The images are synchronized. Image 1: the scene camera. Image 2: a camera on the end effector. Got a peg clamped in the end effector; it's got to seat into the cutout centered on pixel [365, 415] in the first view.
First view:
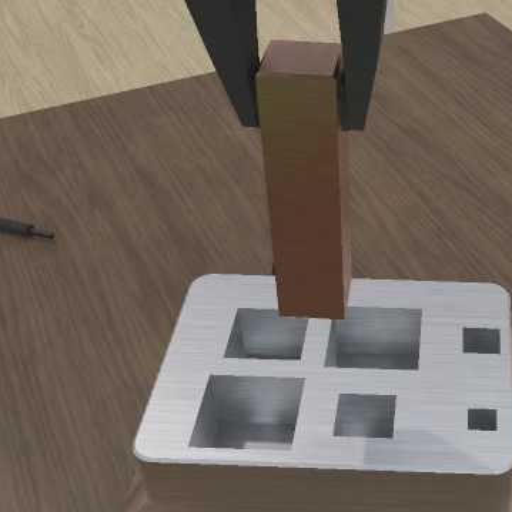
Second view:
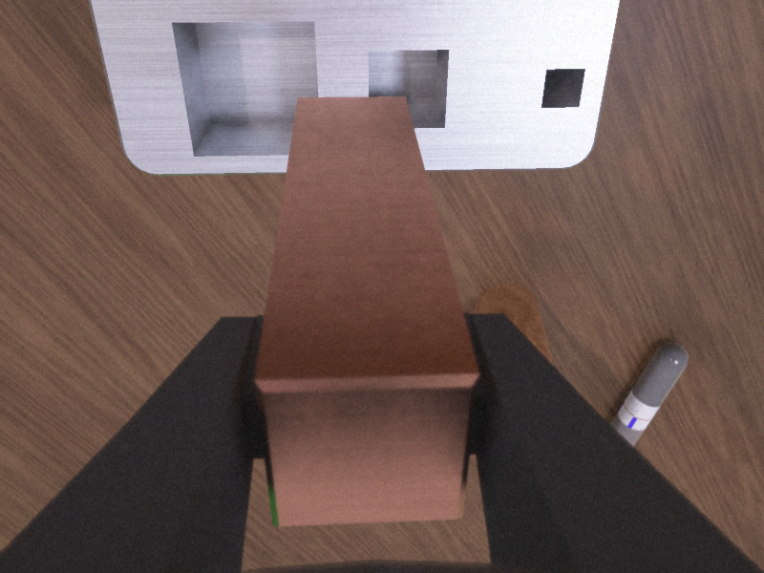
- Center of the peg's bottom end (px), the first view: (316, 298)
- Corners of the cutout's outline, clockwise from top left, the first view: (339, 393), (396, 395), (392, 438), (332, 436)
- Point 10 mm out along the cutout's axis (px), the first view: (364, 397)
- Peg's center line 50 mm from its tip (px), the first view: (308, 179)
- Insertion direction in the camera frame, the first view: [-0.01, 0.74, 0.67]
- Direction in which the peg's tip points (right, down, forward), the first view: [-0.04, 0.74, 0.67]
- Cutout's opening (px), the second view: (407, 90)
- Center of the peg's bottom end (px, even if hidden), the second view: (352, 146)
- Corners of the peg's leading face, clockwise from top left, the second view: (302, 100), (401, 99), (398, 189), (307, 190)
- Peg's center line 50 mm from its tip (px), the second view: (358, 263)
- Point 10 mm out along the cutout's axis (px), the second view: (410, 101)
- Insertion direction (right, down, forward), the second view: [-0.03, -0.56, 0.83]
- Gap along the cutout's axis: 55.0 mm
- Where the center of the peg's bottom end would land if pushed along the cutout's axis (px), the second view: (353, 74)
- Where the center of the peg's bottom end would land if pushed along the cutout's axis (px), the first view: (326, 404)
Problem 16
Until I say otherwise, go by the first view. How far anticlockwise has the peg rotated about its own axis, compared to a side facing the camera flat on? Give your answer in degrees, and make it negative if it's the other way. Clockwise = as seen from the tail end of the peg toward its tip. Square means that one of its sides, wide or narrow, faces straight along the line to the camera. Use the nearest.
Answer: -10
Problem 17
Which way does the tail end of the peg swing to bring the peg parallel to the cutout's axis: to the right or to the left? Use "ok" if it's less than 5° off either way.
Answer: ok
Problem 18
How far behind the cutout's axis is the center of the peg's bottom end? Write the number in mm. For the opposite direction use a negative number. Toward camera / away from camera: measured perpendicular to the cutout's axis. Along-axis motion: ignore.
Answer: 7.3
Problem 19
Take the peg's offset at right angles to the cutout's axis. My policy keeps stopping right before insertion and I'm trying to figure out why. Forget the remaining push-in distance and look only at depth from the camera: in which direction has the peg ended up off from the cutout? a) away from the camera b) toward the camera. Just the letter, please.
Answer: a
